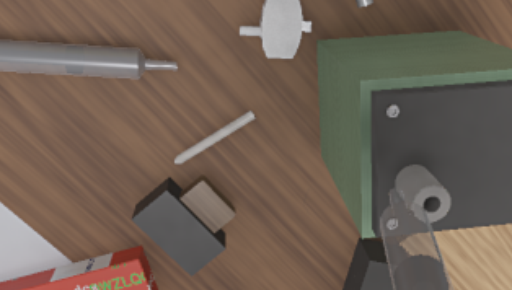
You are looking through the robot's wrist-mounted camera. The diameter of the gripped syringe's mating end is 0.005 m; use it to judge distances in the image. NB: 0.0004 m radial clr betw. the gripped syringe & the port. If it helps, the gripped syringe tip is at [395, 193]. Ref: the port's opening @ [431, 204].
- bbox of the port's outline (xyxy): [423, 196, 440, 212]
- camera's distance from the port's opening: 20.0 cm
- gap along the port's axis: 1.2 mm
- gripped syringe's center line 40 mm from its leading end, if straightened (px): [438, 253]
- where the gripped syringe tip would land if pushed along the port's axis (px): [394, 192]

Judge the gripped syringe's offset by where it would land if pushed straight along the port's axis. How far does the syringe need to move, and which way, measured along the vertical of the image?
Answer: 4.9 mm toward the bottom

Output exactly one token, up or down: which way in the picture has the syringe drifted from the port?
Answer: up

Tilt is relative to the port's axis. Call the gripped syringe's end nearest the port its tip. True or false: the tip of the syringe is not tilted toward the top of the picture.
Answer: False

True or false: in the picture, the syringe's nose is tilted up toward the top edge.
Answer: True

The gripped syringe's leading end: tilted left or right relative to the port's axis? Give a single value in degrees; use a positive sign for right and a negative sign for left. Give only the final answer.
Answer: +7

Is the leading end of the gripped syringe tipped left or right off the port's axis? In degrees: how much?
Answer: right, 7°
